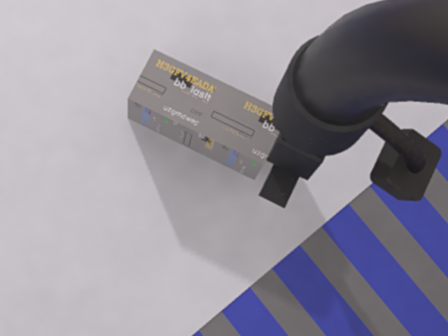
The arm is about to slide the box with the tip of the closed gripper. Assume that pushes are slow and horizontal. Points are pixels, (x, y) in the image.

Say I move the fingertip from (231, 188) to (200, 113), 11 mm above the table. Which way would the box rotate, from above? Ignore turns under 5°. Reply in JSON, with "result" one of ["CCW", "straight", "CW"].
{"result": "CCW"}
